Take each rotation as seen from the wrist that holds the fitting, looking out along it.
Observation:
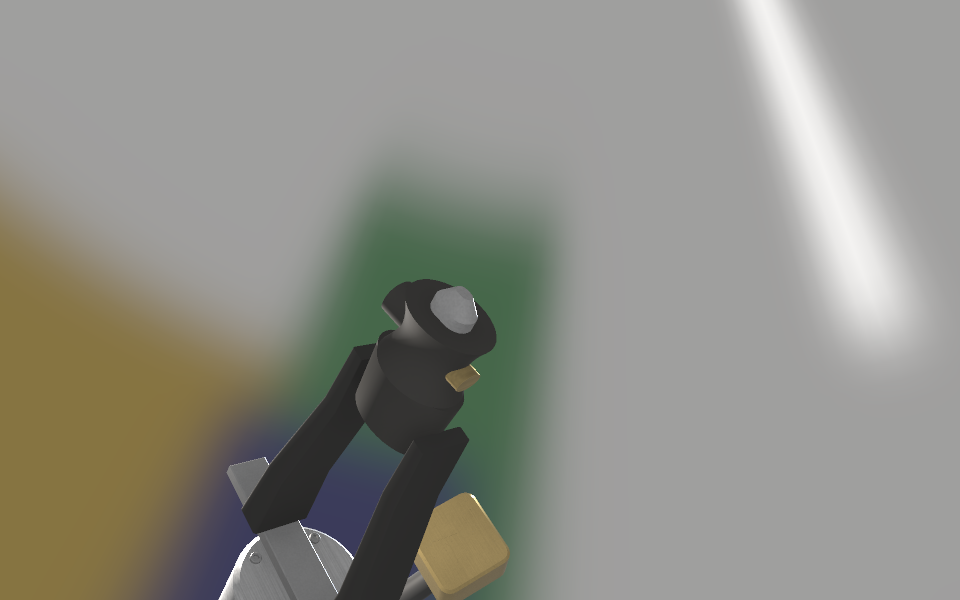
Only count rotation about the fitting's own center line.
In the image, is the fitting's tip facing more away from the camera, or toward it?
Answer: Toward
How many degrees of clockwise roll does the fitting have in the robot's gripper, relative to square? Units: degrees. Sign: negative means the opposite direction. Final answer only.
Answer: 9
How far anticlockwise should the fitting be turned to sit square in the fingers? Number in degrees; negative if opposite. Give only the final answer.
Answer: 9
